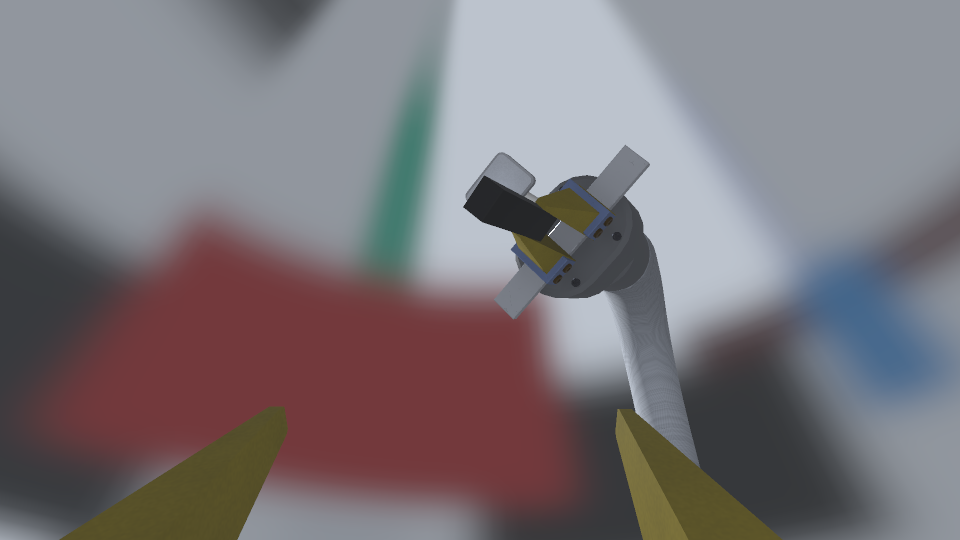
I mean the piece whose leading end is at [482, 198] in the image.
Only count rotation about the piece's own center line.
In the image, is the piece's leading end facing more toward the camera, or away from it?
toward
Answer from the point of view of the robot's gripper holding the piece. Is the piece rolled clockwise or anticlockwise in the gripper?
clockwise
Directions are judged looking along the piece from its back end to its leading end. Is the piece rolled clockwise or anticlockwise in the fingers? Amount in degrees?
clockwise, 5°
